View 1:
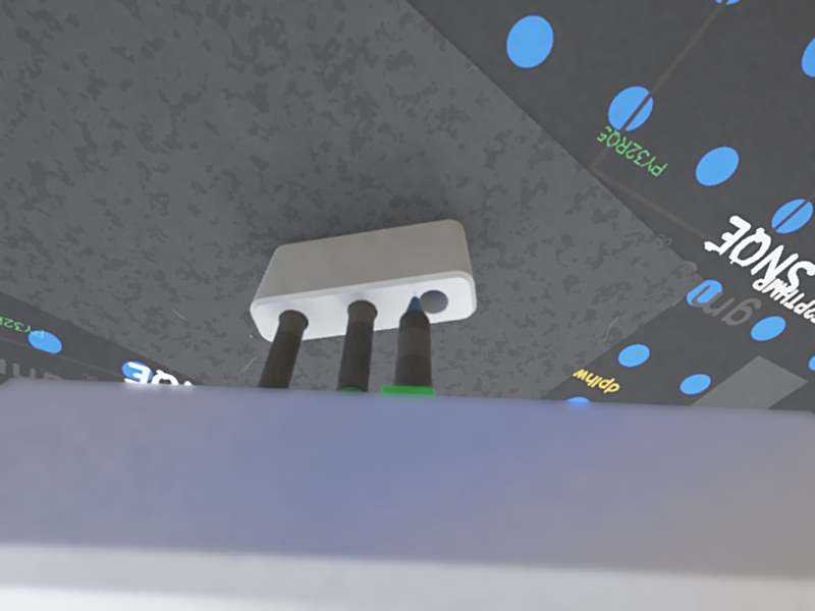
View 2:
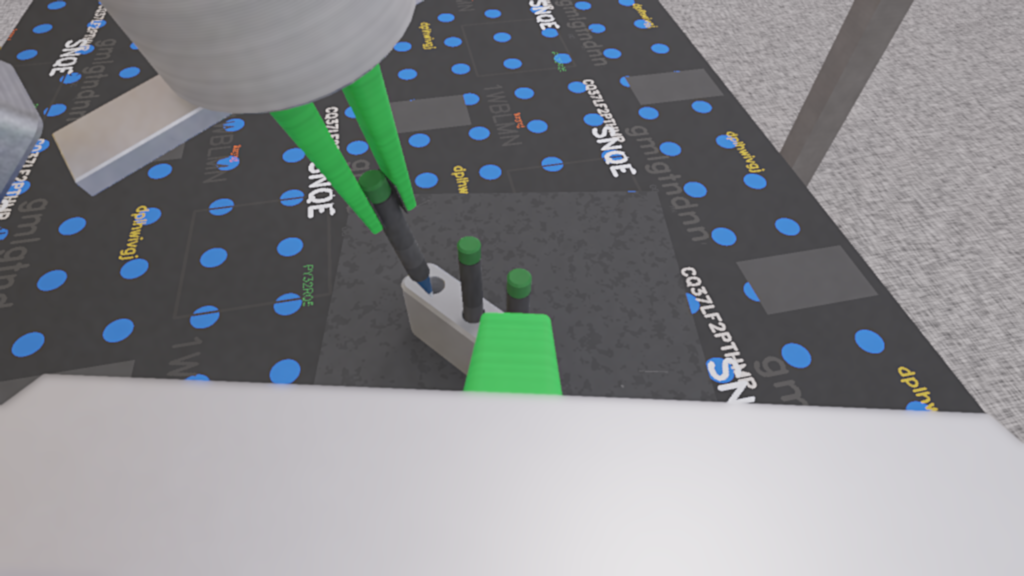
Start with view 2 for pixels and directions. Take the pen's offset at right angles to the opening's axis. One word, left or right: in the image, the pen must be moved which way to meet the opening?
right
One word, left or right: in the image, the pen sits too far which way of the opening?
left
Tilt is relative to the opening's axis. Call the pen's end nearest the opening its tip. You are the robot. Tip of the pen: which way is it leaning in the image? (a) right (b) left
a
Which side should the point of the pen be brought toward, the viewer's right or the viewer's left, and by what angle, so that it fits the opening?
The viewer's left, 9°
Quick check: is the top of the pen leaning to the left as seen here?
Yes.
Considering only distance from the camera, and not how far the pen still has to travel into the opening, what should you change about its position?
Move it farther from the camera
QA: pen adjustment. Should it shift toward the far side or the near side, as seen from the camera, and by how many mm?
Far side, 9 mm
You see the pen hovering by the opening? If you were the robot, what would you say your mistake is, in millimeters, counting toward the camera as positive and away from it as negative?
+9 mm
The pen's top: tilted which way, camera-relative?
Toward the camera.
